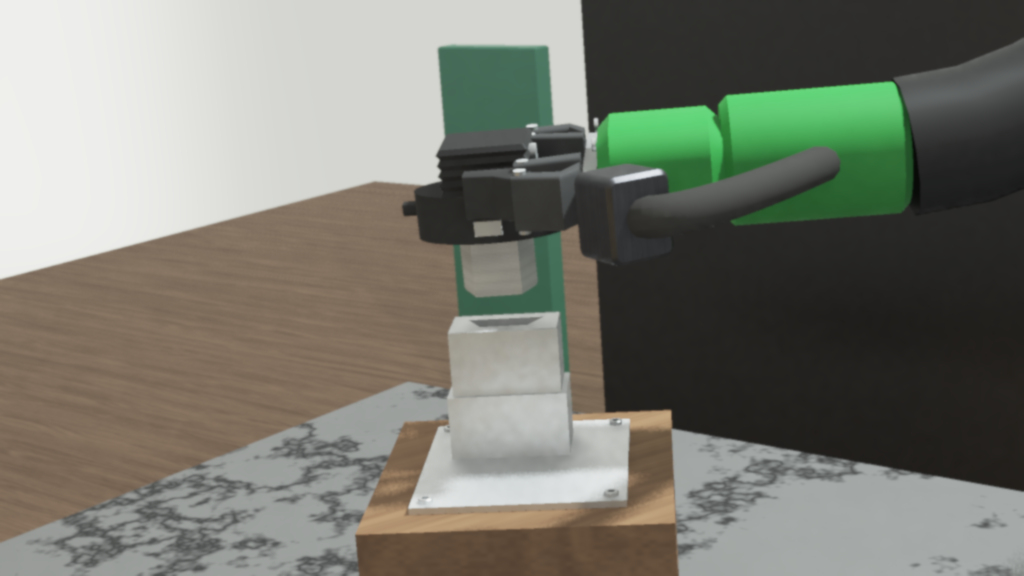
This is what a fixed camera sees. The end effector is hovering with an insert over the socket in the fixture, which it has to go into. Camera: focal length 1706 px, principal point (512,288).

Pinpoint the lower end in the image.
(500,291)
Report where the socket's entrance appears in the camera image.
(504,322)
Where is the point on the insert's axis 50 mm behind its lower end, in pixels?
(487,166)
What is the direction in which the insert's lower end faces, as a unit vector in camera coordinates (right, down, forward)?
[0.10, 0.95, 0.30]
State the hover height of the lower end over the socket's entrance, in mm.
10.1 mm
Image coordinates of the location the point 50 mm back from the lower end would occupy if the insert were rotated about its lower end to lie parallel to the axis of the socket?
(490,164)
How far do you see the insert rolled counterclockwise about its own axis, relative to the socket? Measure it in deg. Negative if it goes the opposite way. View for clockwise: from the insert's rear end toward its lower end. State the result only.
0
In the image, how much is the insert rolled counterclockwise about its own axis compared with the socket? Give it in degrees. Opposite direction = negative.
0
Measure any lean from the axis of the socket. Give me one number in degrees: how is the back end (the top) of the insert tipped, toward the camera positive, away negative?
+4°
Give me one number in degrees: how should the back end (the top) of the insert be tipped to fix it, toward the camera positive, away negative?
-4°
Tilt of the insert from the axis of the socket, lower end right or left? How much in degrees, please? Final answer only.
right, 2°
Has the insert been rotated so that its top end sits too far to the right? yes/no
no
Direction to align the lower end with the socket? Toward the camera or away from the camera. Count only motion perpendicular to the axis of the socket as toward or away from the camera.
toward
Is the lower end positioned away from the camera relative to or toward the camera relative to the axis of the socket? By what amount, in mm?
away, 8.7 mm
